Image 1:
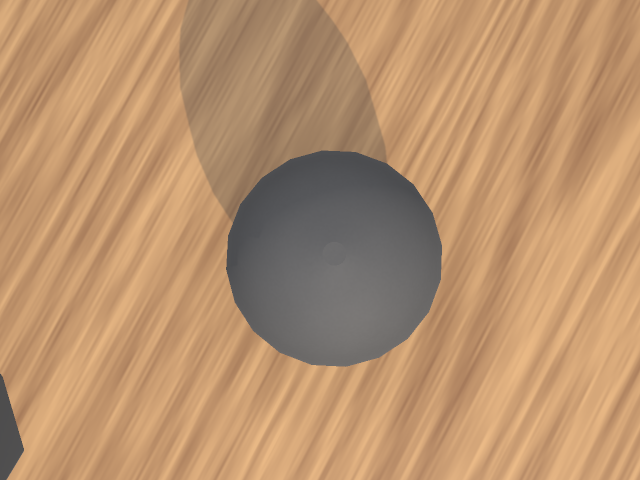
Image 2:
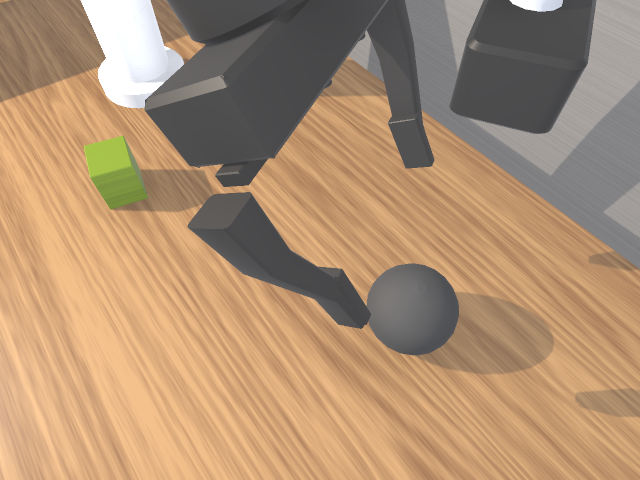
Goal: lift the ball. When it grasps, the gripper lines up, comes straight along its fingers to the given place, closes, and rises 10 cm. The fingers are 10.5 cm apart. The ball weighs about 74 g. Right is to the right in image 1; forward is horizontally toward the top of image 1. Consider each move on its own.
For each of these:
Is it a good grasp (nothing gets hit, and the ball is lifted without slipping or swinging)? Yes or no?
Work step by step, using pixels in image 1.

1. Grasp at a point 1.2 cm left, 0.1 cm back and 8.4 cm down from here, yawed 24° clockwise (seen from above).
Open fingertips: (134, 283) and (447, 431)
Their height above the table: 2.1 cm
Way in: clear.
The fingers overlap it by 0.9 cm from their tips.
They meet a corner or a slope.
That's too steep for friction to hold.
Answer: No

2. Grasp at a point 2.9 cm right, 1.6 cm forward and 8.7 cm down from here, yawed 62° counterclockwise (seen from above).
Open fingertips: (343, 451) and (503, 150)
Their height above the table: 1.8 cm
Way in: clear.
The fingers overlap it by 1.3 cm from their tips.
They only catch its edge, so the first finger pushes it aside.
Answer: No
